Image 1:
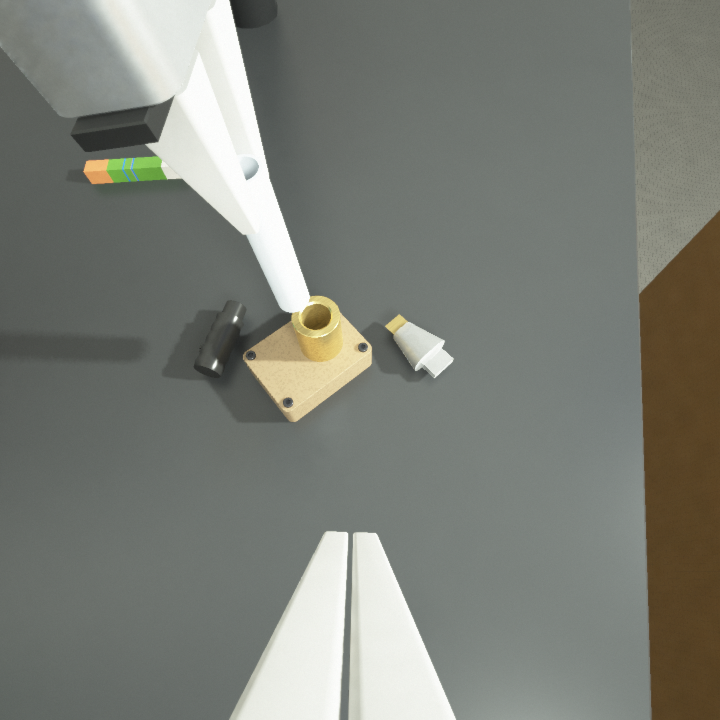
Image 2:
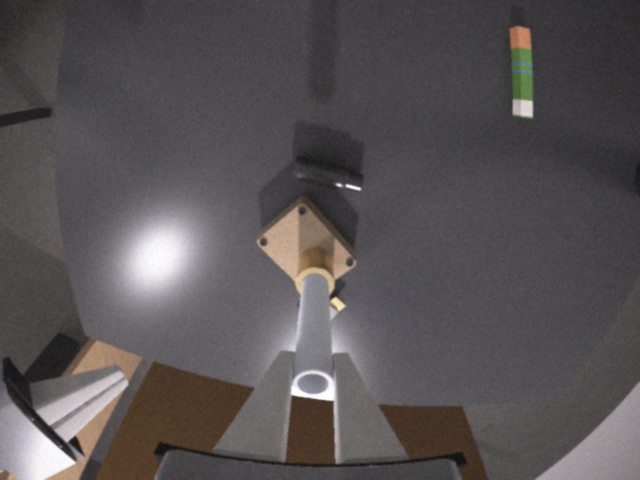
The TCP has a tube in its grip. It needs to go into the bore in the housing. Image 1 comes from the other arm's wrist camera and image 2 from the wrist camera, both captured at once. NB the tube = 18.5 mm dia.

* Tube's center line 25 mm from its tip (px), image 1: [282, 272]
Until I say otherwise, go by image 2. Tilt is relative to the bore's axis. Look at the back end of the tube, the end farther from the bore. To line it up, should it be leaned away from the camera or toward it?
Away
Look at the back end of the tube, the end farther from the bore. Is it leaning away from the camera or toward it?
Toward it
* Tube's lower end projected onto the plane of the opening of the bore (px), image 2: [315, 272]
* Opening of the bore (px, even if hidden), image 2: [315, 284]
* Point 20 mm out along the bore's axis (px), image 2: [314, 299]
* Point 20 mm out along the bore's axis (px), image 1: [311, 297]
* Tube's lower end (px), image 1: [293, 298]
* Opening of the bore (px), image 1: [315, 315]
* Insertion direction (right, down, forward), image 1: [0.02, 0.43, 0.90]
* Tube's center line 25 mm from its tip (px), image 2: [314, 304]
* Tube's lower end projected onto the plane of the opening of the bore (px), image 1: [298, 314]
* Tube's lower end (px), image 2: [315, 285]
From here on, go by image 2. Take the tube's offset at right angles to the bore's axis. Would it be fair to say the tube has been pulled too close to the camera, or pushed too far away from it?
pulled
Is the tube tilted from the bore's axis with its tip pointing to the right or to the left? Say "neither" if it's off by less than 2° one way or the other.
neither
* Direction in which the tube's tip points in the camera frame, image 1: [0.09, 0.44, 0.89]
